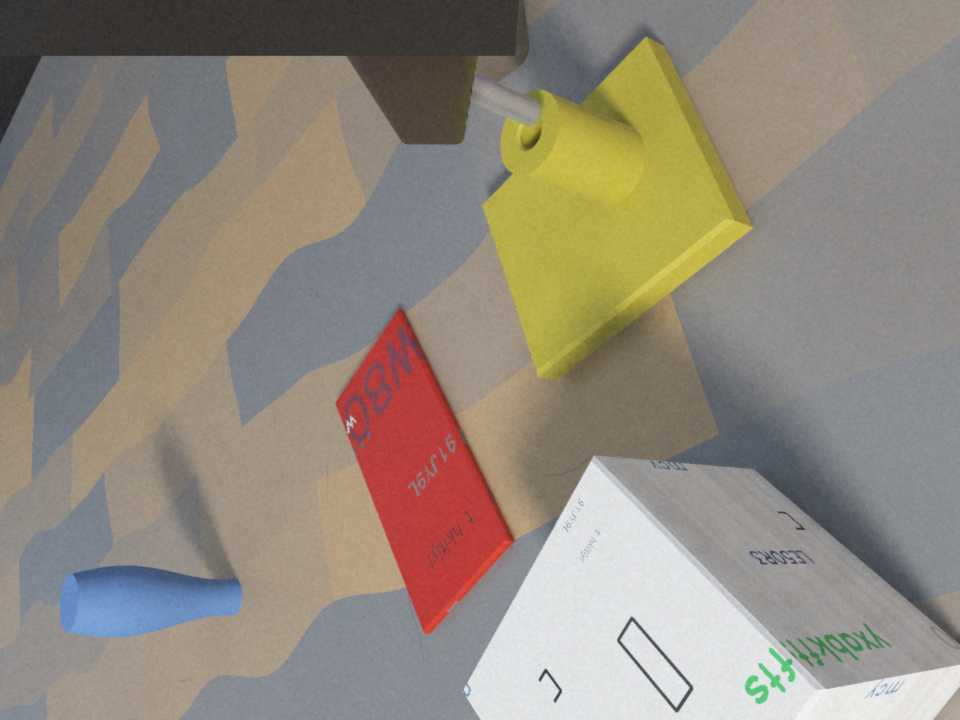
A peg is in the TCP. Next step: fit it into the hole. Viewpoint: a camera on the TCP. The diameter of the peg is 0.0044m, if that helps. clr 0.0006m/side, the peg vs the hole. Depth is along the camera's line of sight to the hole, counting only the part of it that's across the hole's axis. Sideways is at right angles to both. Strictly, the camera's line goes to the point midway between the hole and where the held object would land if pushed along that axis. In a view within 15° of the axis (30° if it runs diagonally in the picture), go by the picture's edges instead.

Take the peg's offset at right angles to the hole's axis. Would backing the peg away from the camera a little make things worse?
No
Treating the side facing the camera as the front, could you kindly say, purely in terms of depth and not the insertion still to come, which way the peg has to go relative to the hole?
Toward the back
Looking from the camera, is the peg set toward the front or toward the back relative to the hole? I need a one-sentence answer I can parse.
It is set toward the front.
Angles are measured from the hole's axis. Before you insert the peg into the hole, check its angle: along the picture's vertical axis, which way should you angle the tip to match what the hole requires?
Up
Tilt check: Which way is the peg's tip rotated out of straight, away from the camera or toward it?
The tip is rotated 3° toward the camera.
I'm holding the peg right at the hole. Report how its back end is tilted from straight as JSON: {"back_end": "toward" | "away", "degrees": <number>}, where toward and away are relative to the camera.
{"back_end": "away", "degrees": 3}
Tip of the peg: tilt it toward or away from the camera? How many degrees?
Away, 3°
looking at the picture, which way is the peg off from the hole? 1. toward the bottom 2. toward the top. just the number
2
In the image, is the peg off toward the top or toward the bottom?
Top
